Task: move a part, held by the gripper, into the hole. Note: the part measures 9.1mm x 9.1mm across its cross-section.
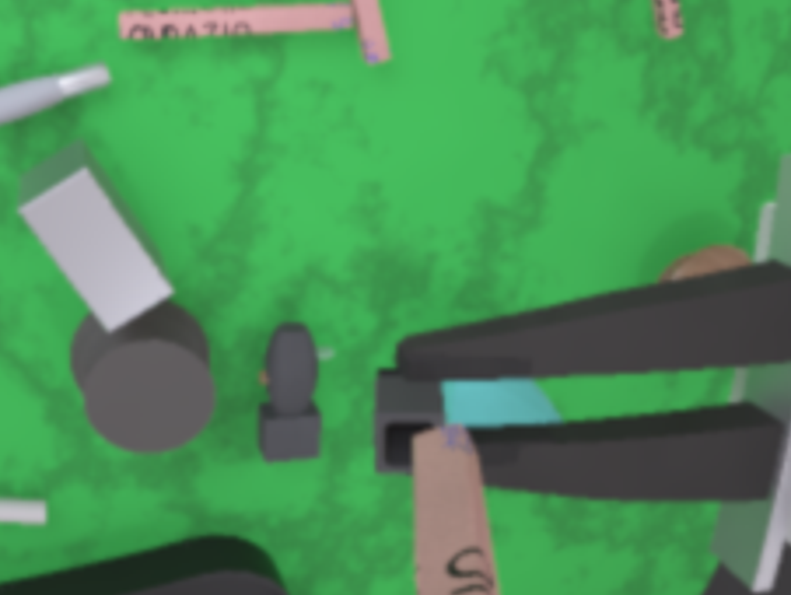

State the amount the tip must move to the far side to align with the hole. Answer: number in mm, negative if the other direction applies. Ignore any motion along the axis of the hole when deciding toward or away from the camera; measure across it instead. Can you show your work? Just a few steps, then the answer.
Tip at (445,449), hole at (409,444)
Gap along the axis ≈ 23.6 mm
Pushed straight in, it lands at (439,392)
Its miss has a component of 50.4 px to the near side
Scale that way ≈ 4.58 px/mm
Offset = 50.4 / 4.58 = 11.0 mm
Answer: 11.0
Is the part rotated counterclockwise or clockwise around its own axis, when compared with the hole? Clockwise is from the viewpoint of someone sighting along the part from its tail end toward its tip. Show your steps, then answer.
Across its tip, its midline runs from (422,457) to (468,442)
Matched to the hole, that would run from (420,450) to (469,449)
So it's rolled about 20° counterclockwise
Answer: Counterclockwise
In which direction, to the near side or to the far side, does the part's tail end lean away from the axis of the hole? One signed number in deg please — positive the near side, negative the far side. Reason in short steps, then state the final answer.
If it were straight, the part would be seen about 28° from end-on
It's seen about 28° from end-on
Its tail end leans 28 - 28 = 0°
Answer: 0
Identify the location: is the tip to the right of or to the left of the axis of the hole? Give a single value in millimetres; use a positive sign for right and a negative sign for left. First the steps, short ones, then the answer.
Tip at (445,449), hole at (409,444)
Gap along the axis ≈ 23.6 mm
Pushed straight in, it lands at (439,392)
Its miss has a component of 32.8 px right
Scale that way ≈ 5.3 px/mm
Offset = 32.8 / 5.3 = 6.2 mm
Answer: 6.2
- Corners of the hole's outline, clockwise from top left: (382,422), (436,421), (436,466), (383,467)
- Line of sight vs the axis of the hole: 28°
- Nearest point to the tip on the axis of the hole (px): (410,506)
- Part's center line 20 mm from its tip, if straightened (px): (450,510)
